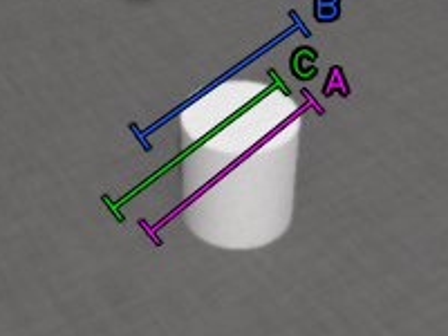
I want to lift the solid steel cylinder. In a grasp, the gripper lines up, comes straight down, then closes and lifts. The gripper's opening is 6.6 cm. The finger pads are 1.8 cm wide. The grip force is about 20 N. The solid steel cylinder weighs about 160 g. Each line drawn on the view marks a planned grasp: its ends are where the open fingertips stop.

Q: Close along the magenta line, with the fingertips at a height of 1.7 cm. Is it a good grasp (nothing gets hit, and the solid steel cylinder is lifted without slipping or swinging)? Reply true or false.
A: true
